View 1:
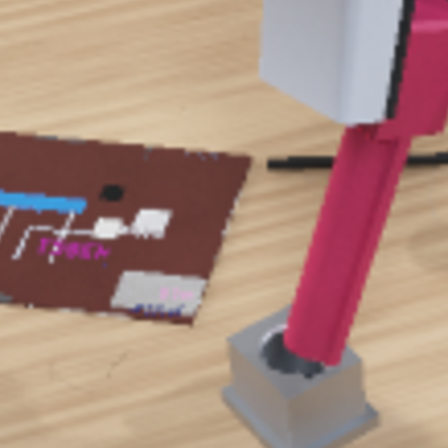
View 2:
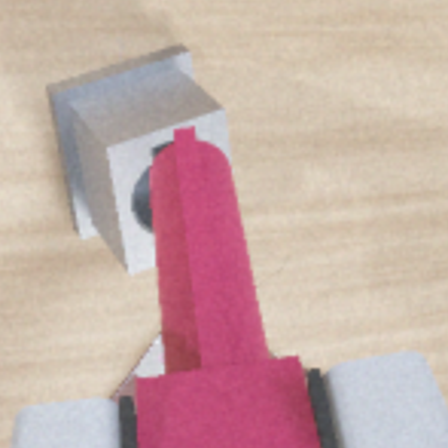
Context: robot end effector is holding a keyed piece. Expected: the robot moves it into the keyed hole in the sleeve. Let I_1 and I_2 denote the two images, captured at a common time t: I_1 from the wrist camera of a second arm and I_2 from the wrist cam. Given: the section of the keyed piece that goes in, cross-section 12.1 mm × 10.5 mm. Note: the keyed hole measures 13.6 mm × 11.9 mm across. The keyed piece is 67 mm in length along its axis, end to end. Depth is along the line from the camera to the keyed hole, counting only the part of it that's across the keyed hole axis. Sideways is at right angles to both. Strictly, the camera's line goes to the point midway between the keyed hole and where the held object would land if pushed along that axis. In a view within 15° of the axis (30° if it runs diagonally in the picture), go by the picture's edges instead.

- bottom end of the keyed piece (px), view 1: (310, 344)
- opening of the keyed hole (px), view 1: (294, 348)
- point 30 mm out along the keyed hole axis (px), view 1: (282, 225)
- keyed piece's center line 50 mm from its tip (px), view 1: (387, 97)
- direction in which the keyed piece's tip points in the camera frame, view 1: [-0.27, 0.77, 0.58]
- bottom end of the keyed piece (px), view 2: (190, 175)
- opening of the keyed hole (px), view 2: (176, 193)
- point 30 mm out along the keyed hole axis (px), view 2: (284, 312)
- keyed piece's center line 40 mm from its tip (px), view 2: (218, 378)
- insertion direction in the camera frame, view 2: [-0.35, -0.31, 0.88]
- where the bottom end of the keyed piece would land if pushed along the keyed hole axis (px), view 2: (171, 154)
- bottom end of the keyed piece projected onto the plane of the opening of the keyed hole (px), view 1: (312, 367)
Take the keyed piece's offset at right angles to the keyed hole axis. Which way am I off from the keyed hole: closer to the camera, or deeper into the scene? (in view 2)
Closer to the camera.
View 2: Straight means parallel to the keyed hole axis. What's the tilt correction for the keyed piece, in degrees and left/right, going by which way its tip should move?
17° left
